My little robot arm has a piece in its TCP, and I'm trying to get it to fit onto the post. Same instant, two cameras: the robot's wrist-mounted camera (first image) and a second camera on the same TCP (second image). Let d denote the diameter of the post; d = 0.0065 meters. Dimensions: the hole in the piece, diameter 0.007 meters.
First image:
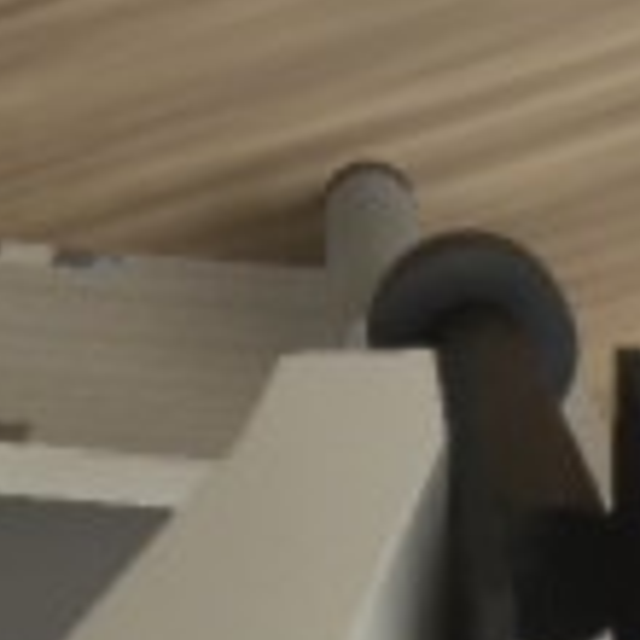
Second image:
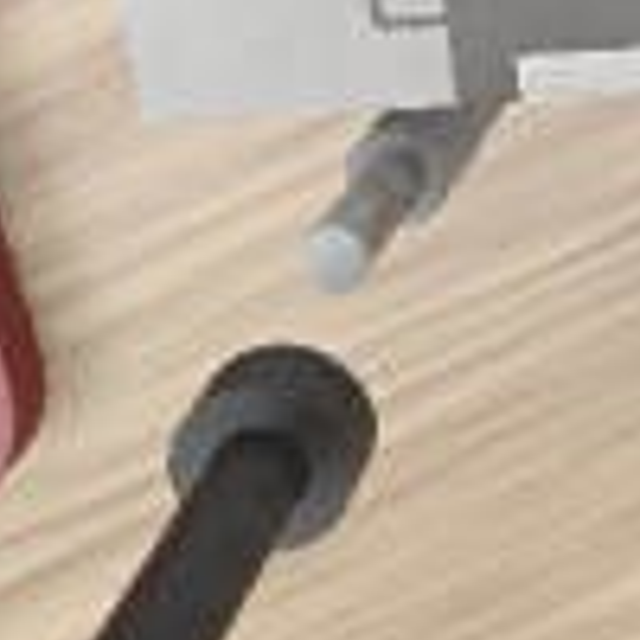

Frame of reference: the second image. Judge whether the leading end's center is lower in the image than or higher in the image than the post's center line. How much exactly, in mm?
13.4 mm lower
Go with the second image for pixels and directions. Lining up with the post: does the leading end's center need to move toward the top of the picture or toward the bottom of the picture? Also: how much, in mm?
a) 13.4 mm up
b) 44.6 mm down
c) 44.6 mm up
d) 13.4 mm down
a
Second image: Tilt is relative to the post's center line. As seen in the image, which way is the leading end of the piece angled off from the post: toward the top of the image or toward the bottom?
top
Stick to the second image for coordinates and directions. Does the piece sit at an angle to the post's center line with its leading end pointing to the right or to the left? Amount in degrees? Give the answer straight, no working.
0°
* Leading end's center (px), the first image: (466,327)
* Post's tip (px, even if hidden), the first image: (397,452)
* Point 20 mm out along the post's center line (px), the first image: (405,525)
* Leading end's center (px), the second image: (289,422)
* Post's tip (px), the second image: (333,260)
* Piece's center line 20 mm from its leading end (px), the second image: (226,528)
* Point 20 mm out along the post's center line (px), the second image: (275,337)
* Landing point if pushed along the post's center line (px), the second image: (309,393)
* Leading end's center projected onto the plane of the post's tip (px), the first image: (461,307)
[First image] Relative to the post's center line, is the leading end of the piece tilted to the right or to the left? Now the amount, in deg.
1° left
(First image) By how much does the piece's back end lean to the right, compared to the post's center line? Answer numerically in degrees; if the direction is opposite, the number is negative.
+1
